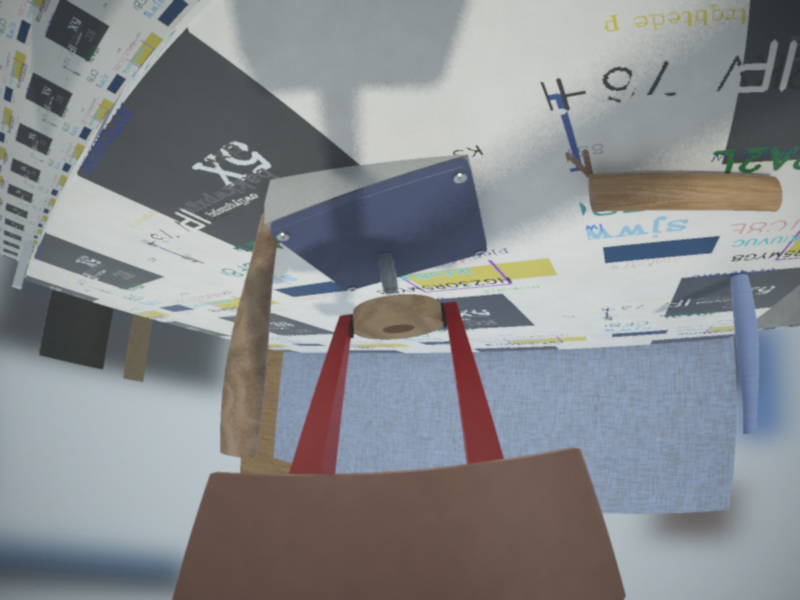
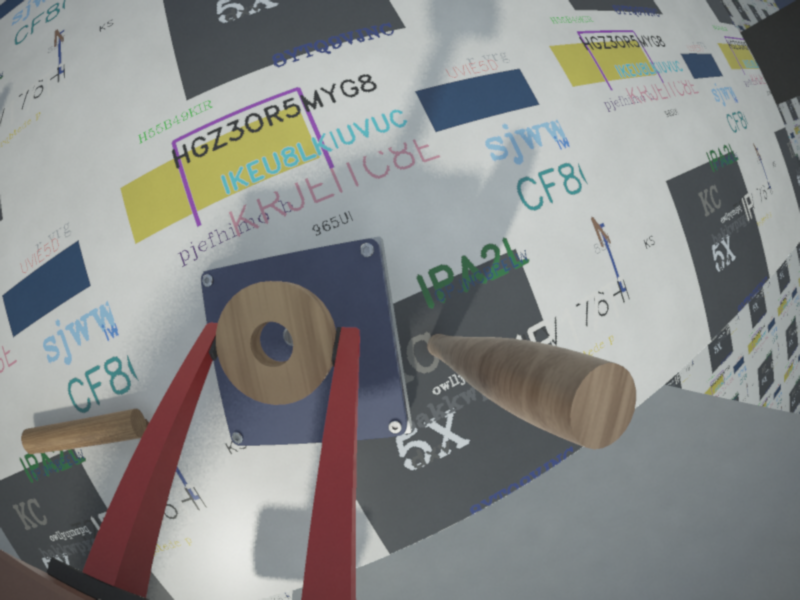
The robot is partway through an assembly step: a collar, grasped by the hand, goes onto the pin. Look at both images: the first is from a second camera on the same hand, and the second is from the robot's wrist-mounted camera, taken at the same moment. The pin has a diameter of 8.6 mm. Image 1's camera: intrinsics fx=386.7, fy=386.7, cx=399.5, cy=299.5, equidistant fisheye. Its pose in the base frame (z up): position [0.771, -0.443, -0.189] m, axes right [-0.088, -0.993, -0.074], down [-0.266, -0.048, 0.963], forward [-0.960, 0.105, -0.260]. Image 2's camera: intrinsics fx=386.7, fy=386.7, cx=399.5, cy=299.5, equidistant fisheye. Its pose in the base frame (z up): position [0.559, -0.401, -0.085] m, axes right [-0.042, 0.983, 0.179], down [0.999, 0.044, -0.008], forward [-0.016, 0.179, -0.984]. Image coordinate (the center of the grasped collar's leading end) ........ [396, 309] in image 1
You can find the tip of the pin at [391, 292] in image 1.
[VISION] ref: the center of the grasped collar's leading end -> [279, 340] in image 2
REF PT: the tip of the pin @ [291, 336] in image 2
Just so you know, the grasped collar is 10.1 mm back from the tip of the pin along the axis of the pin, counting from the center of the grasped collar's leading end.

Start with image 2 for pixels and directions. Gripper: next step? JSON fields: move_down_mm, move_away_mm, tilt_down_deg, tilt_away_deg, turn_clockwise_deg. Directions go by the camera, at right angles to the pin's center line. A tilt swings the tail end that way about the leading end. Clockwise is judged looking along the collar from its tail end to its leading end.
{"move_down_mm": -0.1, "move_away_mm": -1.3, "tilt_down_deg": -2, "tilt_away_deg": 5, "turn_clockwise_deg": 0}
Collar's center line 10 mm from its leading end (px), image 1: [398, 327]
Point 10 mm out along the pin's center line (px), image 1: [394, 309]
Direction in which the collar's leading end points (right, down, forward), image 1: [-0.09, -0.94, 0.32]
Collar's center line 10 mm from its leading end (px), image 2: [272, 344]
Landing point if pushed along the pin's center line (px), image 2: [289, 337]
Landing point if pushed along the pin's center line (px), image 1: [393, 291]
